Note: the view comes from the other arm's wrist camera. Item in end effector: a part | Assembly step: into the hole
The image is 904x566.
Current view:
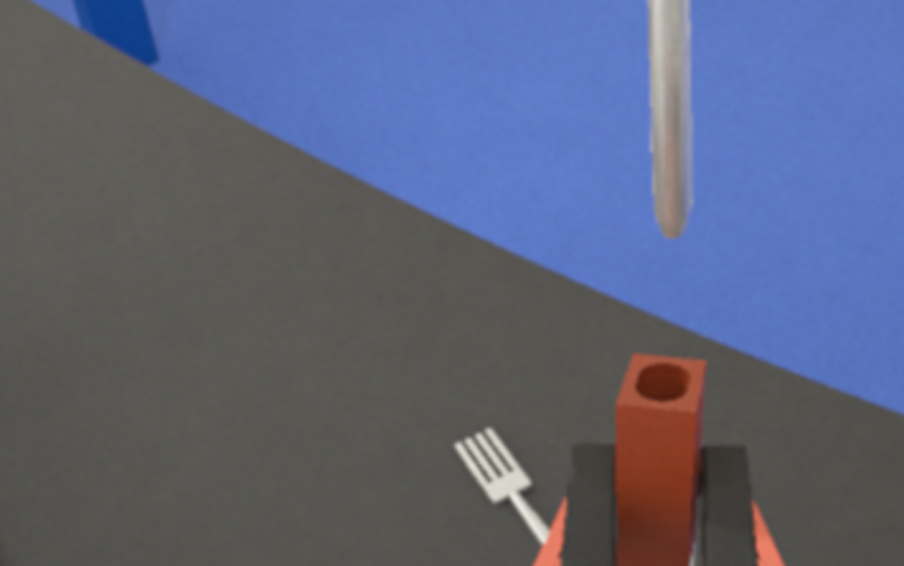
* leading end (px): [674, 231]
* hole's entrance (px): [663, 381]
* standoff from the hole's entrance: 20.7 mm
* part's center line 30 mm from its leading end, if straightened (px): [682, 27]
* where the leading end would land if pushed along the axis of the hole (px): [669, 354]
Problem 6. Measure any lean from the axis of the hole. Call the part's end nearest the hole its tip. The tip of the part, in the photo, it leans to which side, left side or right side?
right
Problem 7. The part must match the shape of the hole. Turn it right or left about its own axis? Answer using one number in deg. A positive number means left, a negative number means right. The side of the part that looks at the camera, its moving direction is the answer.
-6
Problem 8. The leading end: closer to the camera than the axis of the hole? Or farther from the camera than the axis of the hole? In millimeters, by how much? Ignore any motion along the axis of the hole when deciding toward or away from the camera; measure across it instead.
farther, 8.3 mm
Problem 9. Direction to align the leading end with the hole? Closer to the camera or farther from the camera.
closer
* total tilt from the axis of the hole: 4°
